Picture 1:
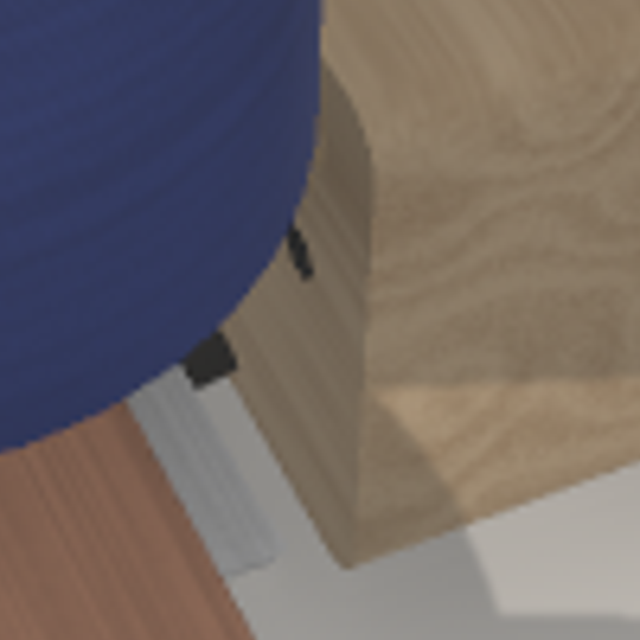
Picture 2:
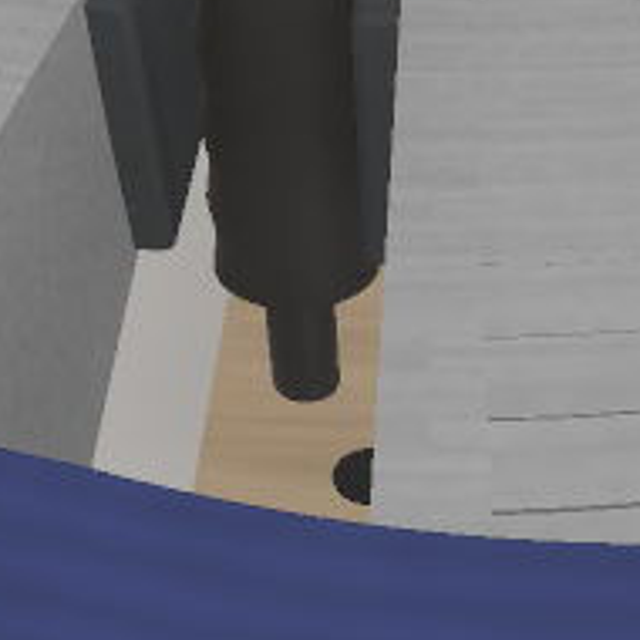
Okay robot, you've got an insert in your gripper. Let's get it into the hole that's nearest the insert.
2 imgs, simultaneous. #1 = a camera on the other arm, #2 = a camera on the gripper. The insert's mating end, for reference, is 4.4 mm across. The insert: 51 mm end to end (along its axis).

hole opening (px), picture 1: (298, 250)
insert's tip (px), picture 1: (226, 343)
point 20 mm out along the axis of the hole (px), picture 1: (64, 331)
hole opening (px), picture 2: (369, 476)
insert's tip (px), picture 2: (306, 382)
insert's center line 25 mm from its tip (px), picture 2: (284, 72)
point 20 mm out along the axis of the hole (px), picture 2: (356, 318)
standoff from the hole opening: 8 mm
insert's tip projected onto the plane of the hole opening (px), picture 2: (314, 439)
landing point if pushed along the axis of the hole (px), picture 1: (319, 311)
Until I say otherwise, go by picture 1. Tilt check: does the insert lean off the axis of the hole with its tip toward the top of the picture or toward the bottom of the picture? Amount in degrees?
Unclear from this view: somewhere between 19° up and 9° down. A closer look or another angle would help.
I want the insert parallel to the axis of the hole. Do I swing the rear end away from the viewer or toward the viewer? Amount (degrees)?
Hard to tell from this view: somewhere between 31° toward and 3° toward. I'd look again from closer, or from another side.
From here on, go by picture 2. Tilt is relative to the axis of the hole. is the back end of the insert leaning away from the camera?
yes
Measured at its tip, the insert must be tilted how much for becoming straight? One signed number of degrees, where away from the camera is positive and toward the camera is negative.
+13°
